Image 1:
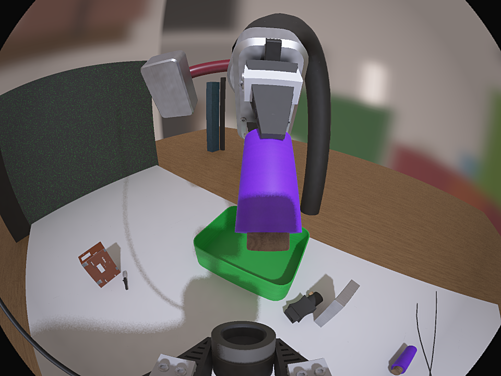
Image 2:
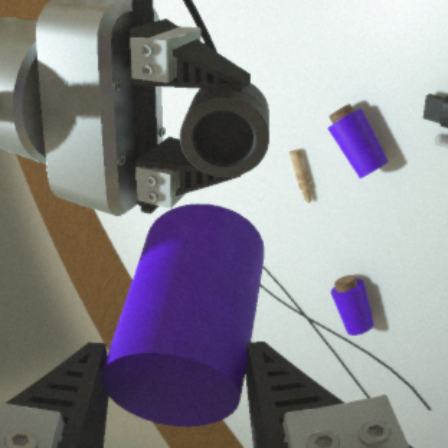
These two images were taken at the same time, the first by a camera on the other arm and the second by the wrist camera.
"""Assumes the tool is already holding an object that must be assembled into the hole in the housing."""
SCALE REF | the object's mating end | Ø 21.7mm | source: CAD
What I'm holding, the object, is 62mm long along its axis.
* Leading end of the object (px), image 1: [268, 250]
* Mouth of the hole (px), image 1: [243, 333]
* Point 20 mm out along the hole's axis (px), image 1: [244, 301]
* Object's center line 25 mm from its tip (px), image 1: [268, 201]
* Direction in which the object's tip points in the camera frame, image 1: [-0.03, 0.96, -0.29]
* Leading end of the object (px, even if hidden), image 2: [208, 234]
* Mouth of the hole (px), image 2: [224, 139]
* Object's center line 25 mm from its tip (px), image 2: [196, 286]
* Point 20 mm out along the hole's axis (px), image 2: [218, 162]
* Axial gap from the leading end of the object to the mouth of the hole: 48.1 mm
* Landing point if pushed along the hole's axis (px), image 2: [223, 164]
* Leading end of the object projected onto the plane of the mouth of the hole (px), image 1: [264, 333]
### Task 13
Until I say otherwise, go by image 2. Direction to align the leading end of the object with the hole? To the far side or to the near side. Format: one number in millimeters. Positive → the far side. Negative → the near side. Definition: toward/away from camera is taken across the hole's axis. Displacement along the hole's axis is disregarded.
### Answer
-11.1
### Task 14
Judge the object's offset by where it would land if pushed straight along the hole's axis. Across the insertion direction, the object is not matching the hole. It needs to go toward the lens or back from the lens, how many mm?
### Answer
Toward the lens, 11.1 mm.
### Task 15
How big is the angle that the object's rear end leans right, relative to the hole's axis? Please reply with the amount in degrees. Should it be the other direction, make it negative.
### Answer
0
